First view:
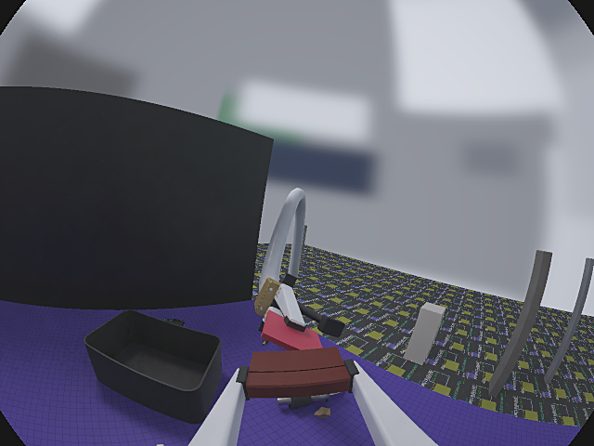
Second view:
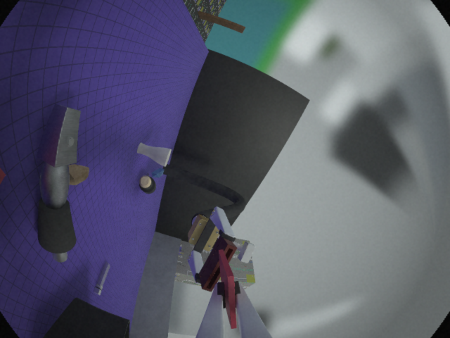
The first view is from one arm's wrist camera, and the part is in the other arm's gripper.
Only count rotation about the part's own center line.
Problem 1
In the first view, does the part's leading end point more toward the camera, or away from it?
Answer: Toward
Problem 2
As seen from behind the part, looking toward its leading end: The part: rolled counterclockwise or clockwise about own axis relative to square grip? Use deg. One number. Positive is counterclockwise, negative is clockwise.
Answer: 1
